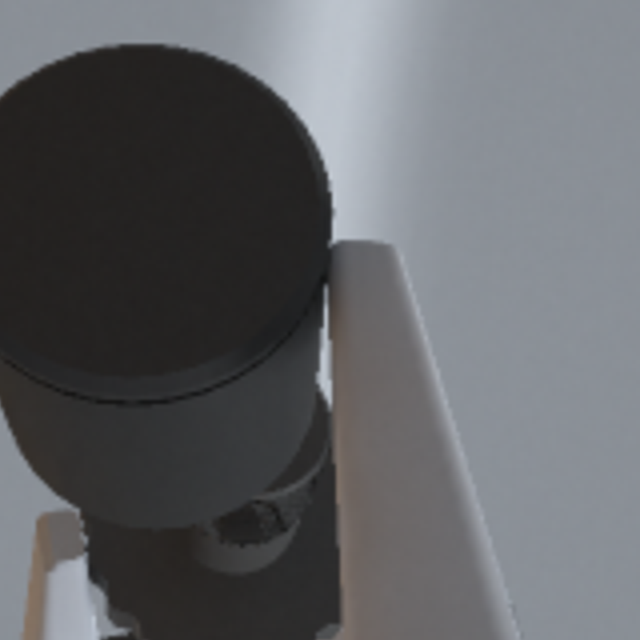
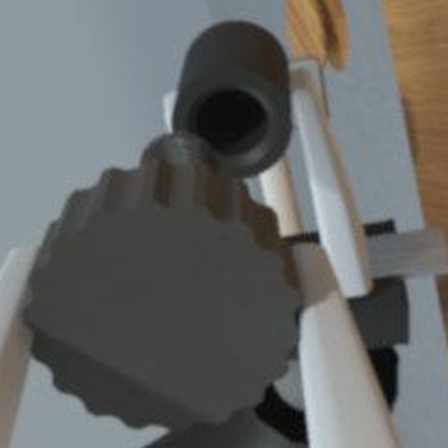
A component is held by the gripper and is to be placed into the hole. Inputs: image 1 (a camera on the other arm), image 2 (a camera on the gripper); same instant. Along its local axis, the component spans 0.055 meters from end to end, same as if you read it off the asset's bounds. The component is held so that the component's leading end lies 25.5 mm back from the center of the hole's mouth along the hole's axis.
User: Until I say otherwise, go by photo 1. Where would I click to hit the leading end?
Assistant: (257, 423)
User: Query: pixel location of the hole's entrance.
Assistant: (160, 377)
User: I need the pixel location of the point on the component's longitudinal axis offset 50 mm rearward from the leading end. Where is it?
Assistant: (231, 527)
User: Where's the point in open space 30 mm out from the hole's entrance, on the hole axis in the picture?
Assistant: (175, 482)
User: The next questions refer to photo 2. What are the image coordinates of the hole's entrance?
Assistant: (231, 126)
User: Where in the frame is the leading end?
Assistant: (179, 168)
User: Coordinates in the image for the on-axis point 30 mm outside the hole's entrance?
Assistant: (225, 194)
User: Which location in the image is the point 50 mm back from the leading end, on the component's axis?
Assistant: (165, 308)
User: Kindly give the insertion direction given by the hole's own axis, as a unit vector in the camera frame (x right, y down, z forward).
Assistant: [0.04, -0.59, 0.81]
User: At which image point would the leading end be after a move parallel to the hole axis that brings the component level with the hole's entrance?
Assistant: (190, 113)
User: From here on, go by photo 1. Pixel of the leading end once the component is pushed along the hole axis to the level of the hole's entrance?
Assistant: (257, 325)
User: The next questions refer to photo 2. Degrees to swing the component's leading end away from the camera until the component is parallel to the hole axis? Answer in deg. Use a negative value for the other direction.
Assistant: -5
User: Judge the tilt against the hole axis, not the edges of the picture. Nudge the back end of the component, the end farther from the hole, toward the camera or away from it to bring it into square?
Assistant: Away from it
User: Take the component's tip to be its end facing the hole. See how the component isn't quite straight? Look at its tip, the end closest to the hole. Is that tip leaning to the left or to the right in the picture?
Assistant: Left
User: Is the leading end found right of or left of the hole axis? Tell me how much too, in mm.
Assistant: Left, 9.6 mm
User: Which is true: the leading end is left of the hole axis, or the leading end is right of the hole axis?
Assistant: Left
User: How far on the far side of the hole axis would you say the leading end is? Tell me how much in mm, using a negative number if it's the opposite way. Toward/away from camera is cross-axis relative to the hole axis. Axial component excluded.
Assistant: -1.7
